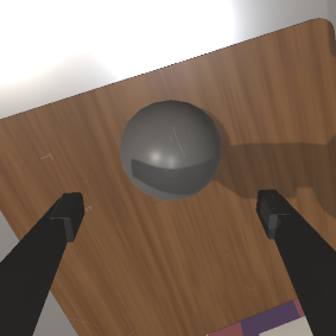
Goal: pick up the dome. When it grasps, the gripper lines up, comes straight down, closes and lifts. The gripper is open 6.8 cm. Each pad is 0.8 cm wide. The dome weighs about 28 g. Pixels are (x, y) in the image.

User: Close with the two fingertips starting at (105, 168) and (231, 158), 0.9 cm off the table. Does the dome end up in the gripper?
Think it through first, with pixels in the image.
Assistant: Way in: clear.
The fingers overlap it by 1.9 cm from their tips.
Width at the pads: 5.2 cm
Once gripped, the pads press on it about 20° from head-on.
Weight: about 28 g
Center of mass: (171, 157), 0.4 cm horizontally from the middle of where it's gripped
The pads can hold that.
Answer: Yes.
